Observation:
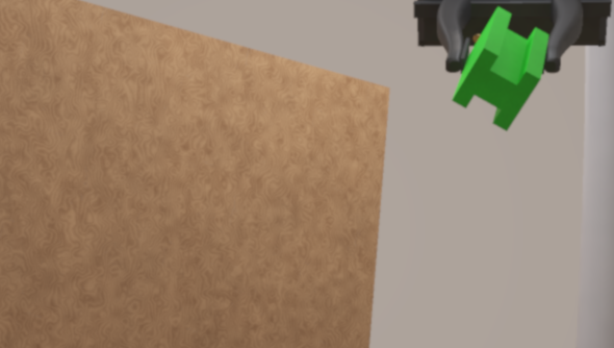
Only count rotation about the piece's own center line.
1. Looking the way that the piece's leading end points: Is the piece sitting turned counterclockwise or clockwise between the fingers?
Counterclockwise
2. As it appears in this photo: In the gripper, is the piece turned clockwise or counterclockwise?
Clockwise
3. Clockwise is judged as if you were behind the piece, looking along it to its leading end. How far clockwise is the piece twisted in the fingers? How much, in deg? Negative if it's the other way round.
-29
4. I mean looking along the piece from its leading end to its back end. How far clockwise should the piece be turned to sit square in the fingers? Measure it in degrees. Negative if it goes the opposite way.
-29
